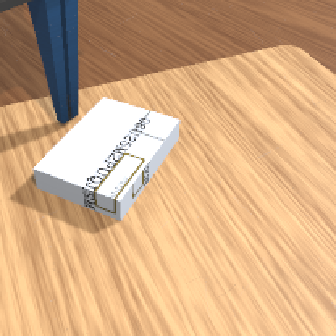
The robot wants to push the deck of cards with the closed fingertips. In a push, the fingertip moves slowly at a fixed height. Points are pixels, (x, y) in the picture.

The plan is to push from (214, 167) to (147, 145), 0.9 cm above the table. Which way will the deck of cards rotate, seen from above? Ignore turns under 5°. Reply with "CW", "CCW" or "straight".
CCW

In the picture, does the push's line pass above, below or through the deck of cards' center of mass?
Above it

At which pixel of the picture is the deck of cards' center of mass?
(111, 152)

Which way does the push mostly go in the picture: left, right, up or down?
left
